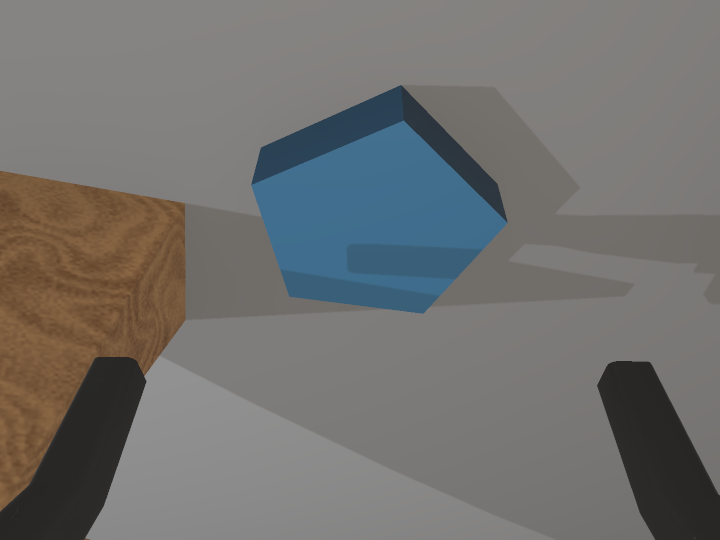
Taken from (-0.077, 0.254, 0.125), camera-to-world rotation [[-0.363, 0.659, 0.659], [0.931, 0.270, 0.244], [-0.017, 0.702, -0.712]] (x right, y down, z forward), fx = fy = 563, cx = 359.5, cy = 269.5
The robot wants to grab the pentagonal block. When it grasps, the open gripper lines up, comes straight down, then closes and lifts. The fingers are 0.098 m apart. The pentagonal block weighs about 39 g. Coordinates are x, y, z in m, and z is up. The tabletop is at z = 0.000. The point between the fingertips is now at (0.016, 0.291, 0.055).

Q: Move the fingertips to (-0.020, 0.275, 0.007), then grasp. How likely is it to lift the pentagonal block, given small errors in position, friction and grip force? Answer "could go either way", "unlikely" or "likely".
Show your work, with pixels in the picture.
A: Open fingertips: (150, 93) and (585, 93)
Their height above the table: 0.007 m
Way in: clear.
The fingers overlap it by 0.009 m from their tips.
They only catch its edge, so the first finger pushes it aside.
Answer: unlikely

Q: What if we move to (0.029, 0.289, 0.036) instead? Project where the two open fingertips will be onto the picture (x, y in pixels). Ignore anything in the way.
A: (152, 334) and (540, 337)

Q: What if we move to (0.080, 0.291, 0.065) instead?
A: (106, 525) and (461, 530)
